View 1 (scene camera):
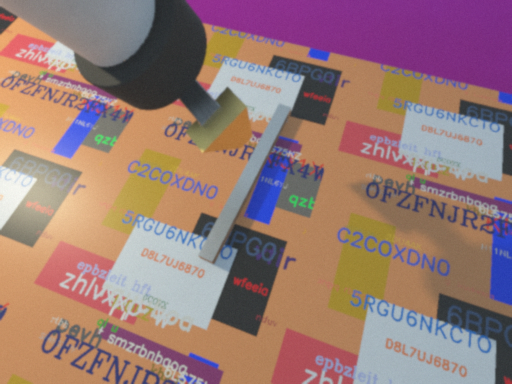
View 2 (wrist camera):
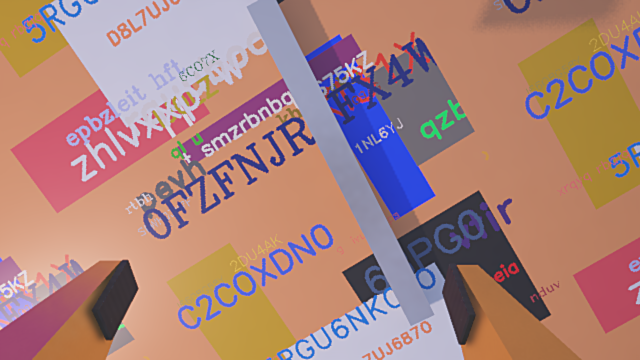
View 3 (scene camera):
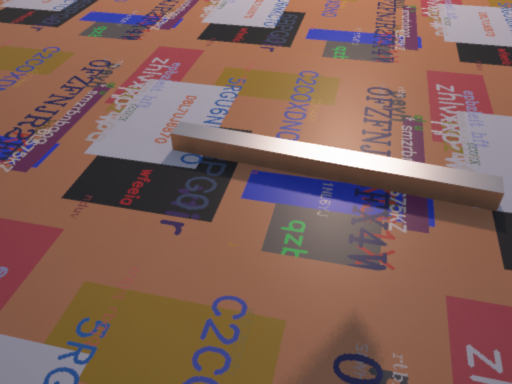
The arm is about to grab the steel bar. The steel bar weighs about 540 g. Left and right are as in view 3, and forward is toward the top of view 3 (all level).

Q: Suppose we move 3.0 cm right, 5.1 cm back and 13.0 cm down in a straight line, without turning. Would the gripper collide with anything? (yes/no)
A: no
